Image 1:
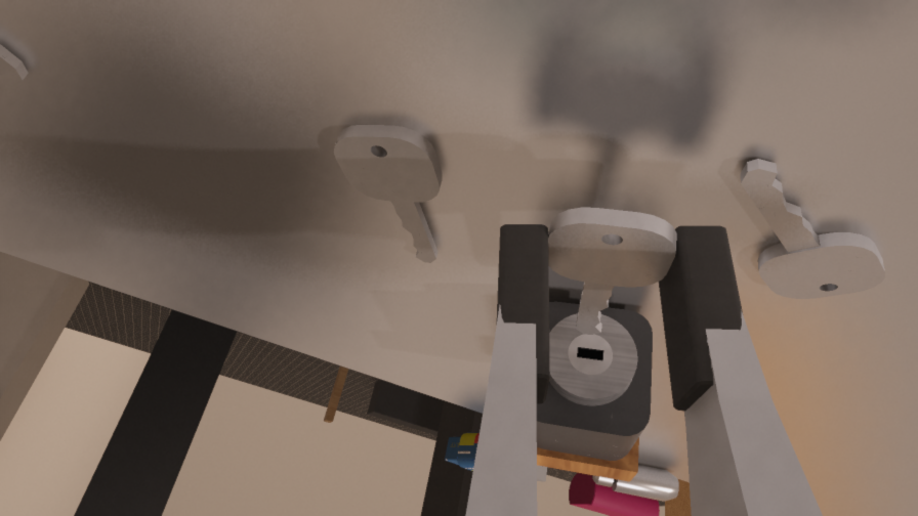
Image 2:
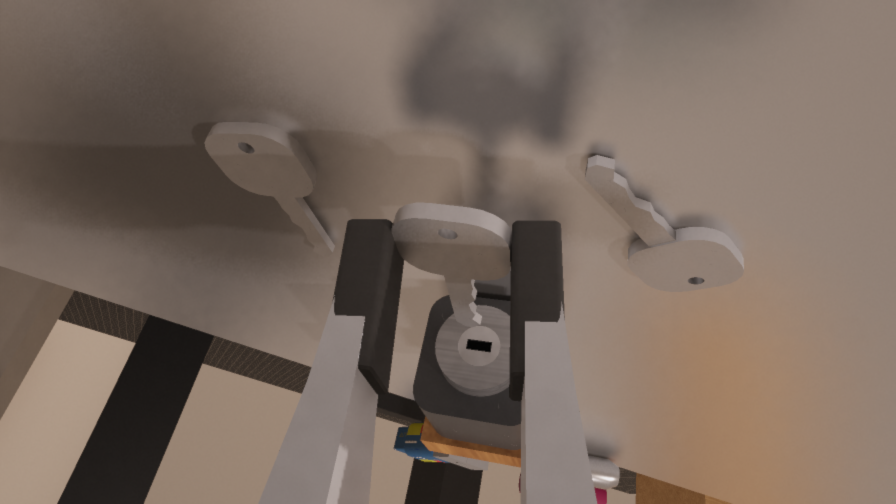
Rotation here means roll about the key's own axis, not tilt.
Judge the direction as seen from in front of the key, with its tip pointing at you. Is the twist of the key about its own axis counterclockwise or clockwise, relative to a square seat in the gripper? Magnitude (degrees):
Counterclockwise, 8 degrees

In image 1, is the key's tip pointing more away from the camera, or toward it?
Away

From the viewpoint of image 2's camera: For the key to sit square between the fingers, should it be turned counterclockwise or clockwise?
Counterclockwise

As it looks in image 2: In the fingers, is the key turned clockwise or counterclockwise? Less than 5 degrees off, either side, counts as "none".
Clockwise

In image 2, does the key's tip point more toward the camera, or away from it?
Away
